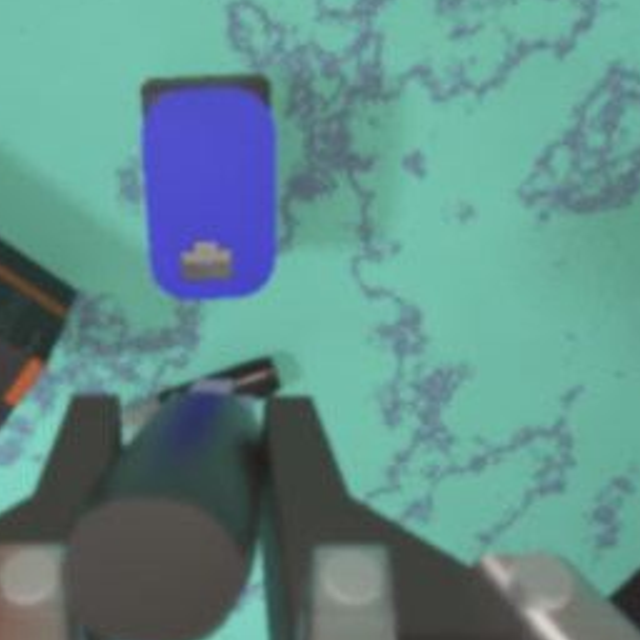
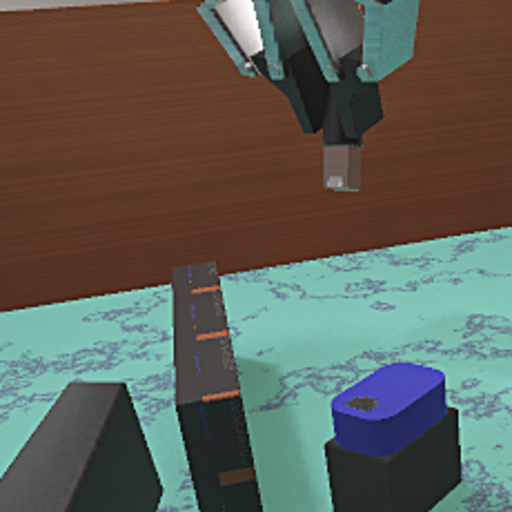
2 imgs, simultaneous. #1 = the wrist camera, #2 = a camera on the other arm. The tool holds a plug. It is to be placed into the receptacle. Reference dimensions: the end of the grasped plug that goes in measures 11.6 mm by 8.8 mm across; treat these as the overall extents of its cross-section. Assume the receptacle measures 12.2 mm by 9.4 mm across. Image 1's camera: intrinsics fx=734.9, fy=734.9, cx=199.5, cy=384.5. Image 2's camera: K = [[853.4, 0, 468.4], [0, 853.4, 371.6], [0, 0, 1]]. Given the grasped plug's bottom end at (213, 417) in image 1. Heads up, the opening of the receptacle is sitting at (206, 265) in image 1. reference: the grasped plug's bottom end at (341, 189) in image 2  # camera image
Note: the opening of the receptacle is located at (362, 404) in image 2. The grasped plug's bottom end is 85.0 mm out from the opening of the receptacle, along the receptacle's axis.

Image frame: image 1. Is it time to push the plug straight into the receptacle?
Not yet. Tilt the plug's tail end 5 deg right and 18 deg farther from the camera, pivoting on its tip. Twist it 3 deg counterclockwise, as seen from its tail end. Move the plug 0.0031 m farther from the camera. Then slide it straight in.
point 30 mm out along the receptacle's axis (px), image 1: (208, 306)
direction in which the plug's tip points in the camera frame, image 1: [0.09, -0.15, 0.98]
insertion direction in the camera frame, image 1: [-0.01, -0.44, 0.90]
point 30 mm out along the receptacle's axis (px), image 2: (353, 334)
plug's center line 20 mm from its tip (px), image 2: (342, 131)
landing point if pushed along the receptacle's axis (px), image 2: (366, 400)
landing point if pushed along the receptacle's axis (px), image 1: (205, 253)
